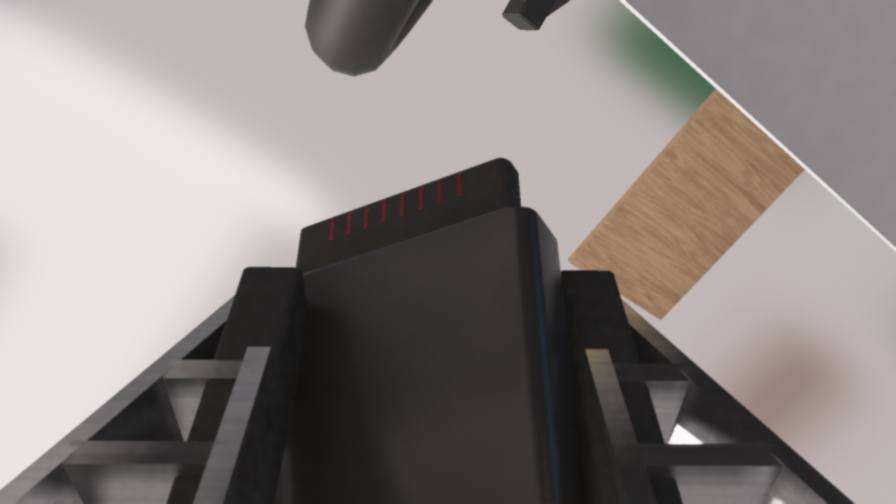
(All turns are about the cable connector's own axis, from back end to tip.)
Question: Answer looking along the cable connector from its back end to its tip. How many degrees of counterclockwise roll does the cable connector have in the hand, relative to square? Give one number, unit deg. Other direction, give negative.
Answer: 30
